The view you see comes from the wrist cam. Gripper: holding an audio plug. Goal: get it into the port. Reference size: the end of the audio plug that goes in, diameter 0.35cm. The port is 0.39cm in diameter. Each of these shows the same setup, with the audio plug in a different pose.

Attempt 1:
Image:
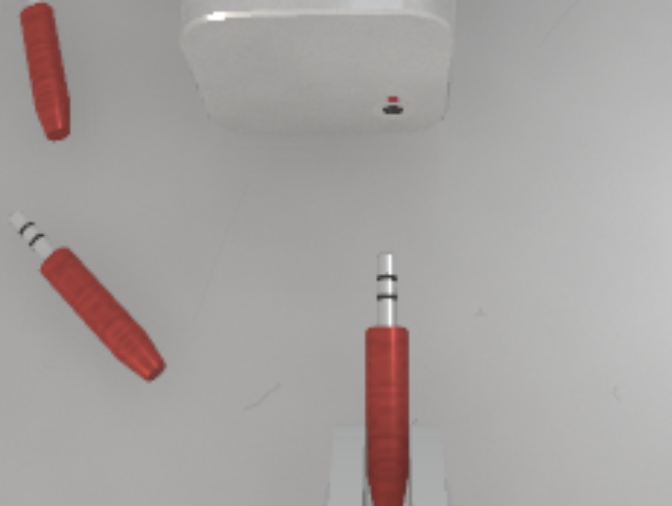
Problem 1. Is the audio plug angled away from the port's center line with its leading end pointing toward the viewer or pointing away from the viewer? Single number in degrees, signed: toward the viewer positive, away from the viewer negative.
0
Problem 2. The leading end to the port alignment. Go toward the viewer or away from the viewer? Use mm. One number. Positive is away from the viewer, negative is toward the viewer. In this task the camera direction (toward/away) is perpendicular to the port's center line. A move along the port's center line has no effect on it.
0.5
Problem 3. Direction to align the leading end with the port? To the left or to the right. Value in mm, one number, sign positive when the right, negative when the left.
1.2
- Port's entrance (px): [393, 110]
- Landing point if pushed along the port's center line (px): [386, 108]
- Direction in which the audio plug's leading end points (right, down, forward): [-0.01, -0.99, 0.11]

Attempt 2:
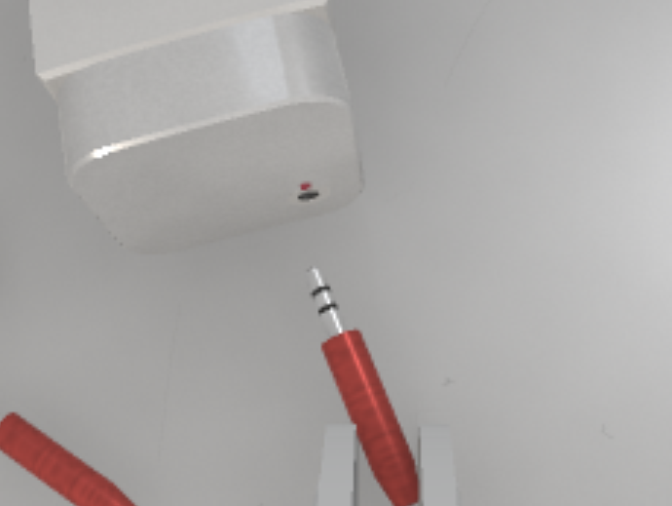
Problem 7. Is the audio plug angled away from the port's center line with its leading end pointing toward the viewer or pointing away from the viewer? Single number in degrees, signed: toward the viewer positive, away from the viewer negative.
0
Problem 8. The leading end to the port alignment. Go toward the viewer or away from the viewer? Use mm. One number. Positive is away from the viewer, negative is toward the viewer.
-5.4
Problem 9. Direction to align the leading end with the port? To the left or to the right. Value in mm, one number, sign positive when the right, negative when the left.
2.4
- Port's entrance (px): [308, 195]
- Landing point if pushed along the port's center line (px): [298, 209]
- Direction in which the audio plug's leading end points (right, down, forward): [-0.38, -0.92, 0.13]

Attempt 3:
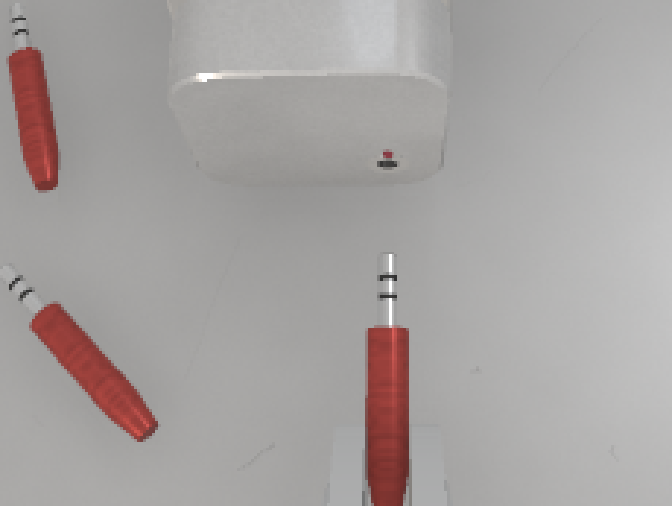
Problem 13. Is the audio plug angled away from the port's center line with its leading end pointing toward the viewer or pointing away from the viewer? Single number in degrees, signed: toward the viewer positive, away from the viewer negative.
0
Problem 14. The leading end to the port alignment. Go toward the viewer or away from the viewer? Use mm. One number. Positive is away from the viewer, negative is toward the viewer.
0.0
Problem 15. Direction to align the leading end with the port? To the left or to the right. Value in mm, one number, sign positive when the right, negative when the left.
0.0
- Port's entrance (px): [387, 163]
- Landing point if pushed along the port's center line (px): [387, 163]
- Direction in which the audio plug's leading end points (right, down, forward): [0.00, -0.99, 0.11]

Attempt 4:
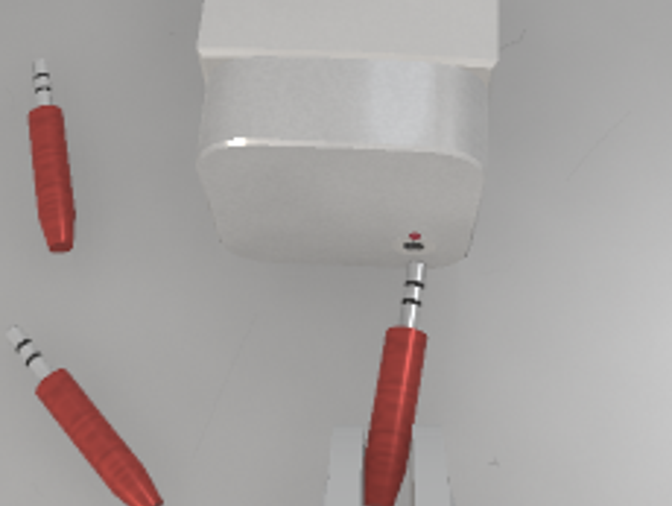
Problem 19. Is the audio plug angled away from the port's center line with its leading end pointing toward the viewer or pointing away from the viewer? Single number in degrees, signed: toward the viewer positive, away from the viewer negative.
-2
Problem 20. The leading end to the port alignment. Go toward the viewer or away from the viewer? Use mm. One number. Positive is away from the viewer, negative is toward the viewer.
-4.1
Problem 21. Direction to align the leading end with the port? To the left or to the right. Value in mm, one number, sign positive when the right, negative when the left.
-0.9
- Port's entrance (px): [413, 246]
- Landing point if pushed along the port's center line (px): [418, 255]
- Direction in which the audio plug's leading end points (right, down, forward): [0.16, -0.96, 0.24]

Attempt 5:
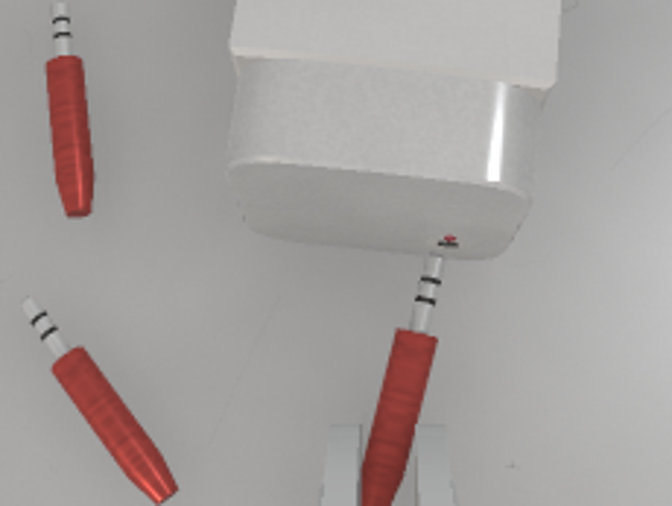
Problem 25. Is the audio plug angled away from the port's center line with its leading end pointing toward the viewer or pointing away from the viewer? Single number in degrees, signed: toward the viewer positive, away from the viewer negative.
6
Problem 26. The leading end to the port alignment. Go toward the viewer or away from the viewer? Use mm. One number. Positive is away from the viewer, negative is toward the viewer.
-1.3
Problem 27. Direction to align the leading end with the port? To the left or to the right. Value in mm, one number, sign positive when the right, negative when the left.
1.7
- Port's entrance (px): [448, 244]
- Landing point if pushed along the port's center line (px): [438, 245]
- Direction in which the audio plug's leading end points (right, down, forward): [0.24, -0.97, -0.07]

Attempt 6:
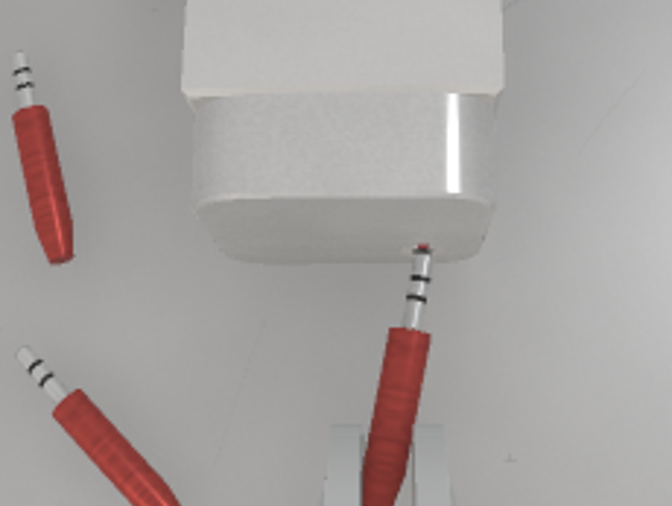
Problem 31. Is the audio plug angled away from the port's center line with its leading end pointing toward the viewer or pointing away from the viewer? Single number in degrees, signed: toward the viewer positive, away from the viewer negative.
0
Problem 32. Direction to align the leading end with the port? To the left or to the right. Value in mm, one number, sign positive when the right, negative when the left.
-0.5
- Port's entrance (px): [422, 251]
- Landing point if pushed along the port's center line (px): [425, 252]
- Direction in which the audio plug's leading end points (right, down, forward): [0.19, -0.98, 0.01]
